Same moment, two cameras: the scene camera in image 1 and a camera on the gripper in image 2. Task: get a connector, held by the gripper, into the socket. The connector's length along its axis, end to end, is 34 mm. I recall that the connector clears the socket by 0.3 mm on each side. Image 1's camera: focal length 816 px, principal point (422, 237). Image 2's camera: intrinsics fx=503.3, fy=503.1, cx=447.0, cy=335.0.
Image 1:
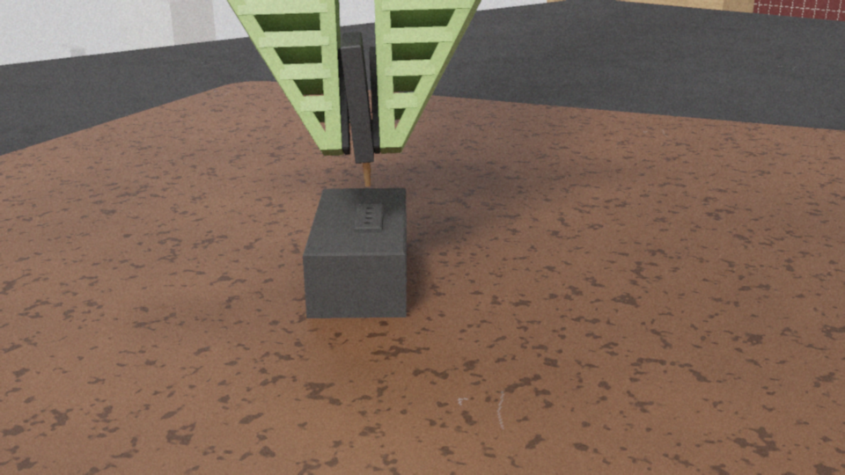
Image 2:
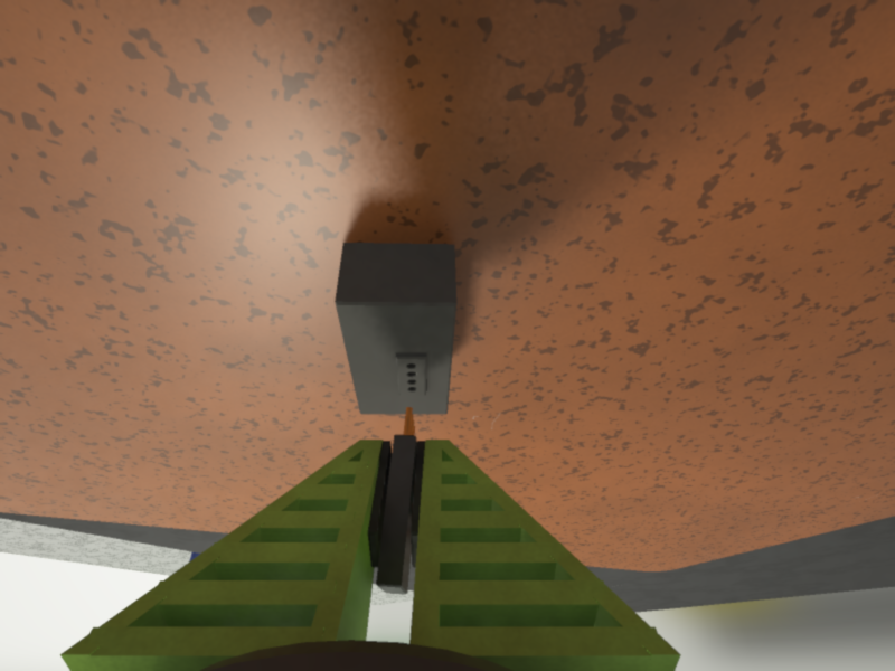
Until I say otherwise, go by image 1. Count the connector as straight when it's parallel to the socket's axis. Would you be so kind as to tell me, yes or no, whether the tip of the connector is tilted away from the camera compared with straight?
Yes
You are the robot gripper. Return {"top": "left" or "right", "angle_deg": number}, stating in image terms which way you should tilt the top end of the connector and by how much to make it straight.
{"top": "right", "angle_deg": 5}
